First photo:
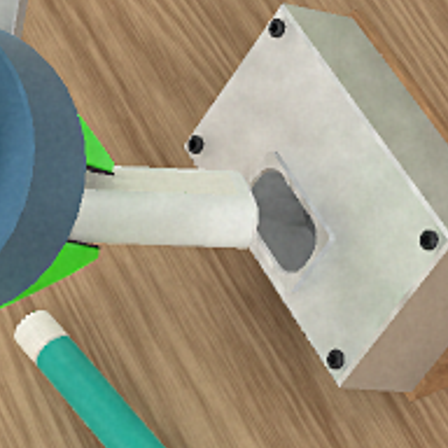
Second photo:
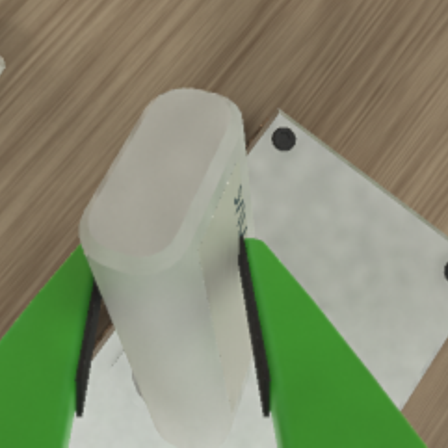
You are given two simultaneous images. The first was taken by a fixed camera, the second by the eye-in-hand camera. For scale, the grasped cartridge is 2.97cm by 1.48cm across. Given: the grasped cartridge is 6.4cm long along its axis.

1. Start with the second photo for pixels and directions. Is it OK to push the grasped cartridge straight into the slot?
No. Swing the grasped cartridge's rear end 5.0° right and 30.4° down in the image, pivoting on its tip. Twist it 17.4° clockwise, as seen from its rear end. Shift the grasped cartridge 2 mm left and 4 mm up in the image. Then push it straight in.
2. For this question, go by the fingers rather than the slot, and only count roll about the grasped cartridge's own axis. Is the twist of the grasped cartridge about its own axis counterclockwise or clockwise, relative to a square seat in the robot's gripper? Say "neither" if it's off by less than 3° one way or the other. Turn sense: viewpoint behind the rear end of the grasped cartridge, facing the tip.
Clockwise
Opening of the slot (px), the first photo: x=279, y=220
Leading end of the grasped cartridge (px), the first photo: x=247, y=209
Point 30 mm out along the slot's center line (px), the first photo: x=202, y=210
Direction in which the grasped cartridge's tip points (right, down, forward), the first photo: [0.98, 0.04, 0.17]
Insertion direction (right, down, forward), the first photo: [0.76, 0.11, 0.64]
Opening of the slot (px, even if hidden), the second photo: x=201, y=337
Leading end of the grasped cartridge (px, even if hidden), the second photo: x=211, y=368
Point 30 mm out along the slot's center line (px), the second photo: x=198, y=358
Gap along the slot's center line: 16 mm
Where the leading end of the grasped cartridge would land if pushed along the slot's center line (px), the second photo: x=211, y=356
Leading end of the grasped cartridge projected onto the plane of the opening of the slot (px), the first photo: x=288, y=214
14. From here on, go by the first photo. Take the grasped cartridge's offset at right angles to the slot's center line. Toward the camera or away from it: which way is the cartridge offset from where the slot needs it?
Toward
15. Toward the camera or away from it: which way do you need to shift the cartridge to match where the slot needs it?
Away
